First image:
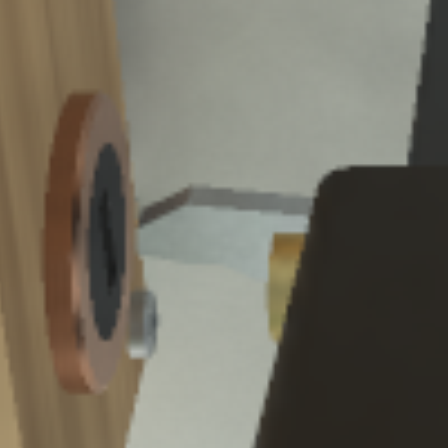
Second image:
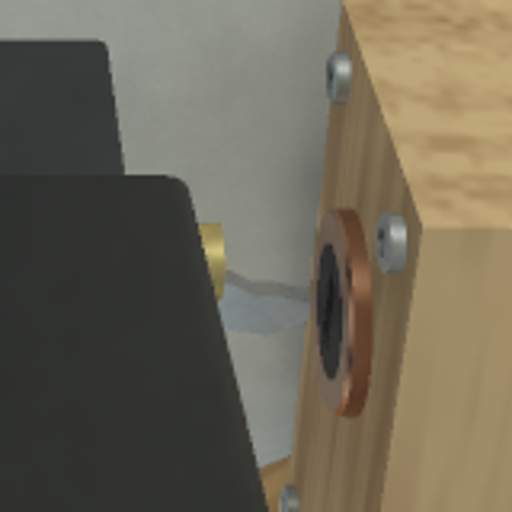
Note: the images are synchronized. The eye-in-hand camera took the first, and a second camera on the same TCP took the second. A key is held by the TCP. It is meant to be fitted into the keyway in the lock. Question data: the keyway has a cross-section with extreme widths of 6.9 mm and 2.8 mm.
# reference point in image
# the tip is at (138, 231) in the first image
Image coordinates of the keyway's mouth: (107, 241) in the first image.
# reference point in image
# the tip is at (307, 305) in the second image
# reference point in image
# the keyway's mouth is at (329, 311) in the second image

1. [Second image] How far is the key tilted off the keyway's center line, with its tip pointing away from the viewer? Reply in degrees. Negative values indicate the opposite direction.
5
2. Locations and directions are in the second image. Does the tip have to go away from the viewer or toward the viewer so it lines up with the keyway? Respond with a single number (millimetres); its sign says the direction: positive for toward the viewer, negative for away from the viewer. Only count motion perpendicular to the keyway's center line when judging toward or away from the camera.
1
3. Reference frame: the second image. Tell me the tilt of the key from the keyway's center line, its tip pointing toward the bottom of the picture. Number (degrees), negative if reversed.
6
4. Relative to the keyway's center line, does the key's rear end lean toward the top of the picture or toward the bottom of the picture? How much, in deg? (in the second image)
6° up
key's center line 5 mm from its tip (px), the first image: (218, 239)
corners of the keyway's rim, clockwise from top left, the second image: (330, 270), (335, 289), (328, 351), (323, 331)
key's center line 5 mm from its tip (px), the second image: (253, 298)
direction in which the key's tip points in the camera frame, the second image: [0.99, 0.13, 0.04]
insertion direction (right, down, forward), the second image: [1.00, 0.01, -0.02]
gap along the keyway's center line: 2 mm
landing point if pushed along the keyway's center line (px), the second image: (327, 305)
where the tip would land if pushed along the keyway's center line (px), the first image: (109, 231)
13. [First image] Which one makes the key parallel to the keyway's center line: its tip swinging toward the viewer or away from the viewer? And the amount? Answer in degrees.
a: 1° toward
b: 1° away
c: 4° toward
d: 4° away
d
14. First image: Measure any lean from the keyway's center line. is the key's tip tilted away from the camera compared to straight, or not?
no
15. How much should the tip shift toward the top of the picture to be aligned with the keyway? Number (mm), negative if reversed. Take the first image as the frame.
-1
